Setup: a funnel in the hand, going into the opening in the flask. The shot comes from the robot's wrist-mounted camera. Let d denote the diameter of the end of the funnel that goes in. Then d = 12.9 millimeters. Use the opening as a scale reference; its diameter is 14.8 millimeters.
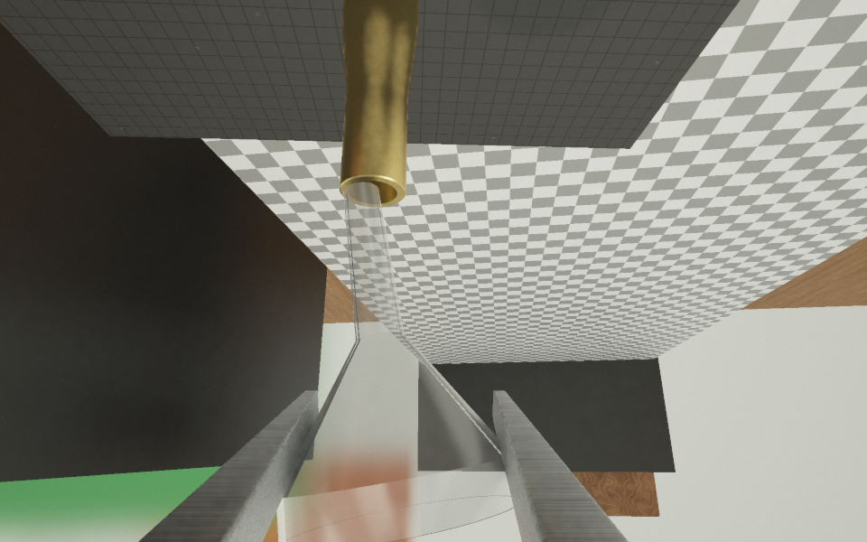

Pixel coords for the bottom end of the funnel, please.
[361, 191]
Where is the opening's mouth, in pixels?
[372, 192]
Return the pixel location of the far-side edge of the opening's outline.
[372, 203]
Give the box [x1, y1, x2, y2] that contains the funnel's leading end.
[343, 182, 378, 199]
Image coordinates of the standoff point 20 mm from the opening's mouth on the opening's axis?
[370, 254]
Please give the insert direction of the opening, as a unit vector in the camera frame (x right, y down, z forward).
[0.00, -0.94, 0.33]
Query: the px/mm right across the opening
3.3
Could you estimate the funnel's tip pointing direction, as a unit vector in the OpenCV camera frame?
[-0.16, -0.93, 0.33]
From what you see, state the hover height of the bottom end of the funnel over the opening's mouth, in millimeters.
1.9
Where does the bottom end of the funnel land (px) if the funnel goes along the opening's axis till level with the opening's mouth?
[361, 185]
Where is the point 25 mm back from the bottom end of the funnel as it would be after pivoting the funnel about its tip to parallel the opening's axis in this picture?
[356, 271]
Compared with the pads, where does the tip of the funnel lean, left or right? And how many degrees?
9° left
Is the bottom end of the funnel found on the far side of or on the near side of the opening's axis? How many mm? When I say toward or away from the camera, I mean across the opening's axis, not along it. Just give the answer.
4.0 mm to the near side
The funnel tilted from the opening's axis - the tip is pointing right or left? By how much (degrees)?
9° left
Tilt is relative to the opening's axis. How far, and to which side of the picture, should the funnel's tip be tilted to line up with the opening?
9° to the right
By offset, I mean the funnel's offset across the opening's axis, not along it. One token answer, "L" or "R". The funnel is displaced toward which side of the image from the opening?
L
